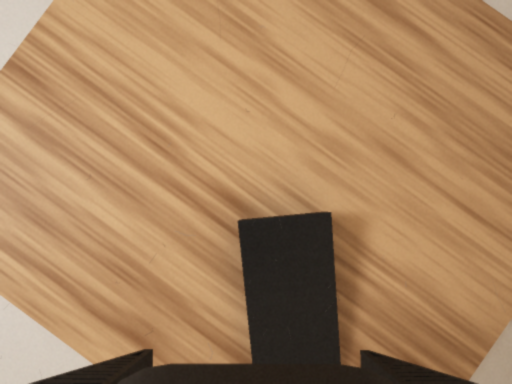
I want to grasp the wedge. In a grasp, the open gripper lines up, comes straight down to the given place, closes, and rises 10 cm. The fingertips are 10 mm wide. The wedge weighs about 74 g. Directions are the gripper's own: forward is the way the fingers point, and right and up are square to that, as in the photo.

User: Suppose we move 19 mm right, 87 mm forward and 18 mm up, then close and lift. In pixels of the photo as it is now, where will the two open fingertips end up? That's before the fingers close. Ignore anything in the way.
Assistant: [220, 276] and [352, 277]

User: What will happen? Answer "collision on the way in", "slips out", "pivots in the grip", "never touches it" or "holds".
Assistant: holds

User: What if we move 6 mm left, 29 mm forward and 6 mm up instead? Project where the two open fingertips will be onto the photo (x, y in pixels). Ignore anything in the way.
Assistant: [156, 324] and [330, 325]

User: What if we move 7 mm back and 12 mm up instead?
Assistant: [148, 336] and [365, 337]

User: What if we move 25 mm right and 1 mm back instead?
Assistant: [216, 362] and [424, 363]

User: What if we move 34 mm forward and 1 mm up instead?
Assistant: [171, 331] and [341, 332]
